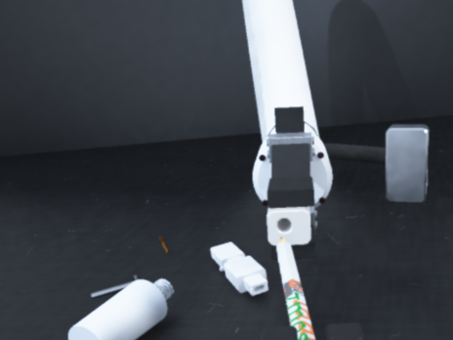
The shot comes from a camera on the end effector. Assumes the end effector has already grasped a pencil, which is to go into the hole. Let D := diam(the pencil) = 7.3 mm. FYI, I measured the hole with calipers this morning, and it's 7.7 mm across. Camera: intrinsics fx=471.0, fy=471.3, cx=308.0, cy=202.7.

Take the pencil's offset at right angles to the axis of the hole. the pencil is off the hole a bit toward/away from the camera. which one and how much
toward, 2.7 mm
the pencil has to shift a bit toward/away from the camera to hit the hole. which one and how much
away, 2.7 mm
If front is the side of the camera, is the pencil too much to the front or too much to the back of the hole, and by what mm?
Too much to the front, 2.7 mm.
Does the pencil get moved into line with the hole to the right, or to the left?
right
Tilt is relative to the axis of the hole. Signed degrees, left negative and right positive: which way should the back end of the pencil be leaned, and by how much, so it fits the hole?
-6°
